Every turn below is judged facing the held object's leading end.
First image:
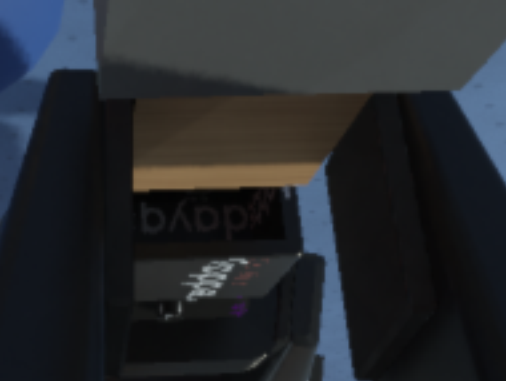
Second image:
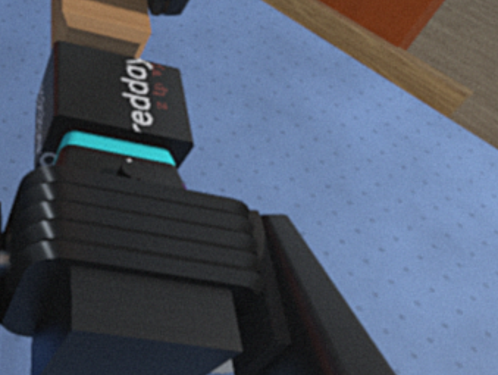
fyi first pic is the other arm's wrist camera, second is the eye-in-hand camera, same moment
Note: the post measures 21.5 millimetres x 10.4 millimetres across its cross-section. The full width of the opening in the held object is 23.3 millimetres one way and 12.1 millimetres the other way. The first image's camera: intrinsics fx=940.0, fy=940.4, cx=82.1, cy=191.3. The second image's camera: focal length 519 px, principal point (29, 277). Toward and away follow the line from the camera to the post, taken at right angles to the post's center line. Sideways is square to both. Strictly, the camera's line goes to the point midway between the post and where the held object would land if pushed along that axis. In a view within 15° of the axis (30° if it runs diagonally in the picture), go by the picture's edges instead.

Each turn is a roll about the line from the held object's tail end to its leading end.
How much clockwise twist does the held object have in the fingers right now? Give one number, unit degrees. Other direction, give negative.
-12
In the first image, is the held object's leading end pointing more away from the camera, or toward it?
Toward
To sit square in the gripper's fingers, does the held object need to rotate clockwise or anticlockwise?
Clockwise
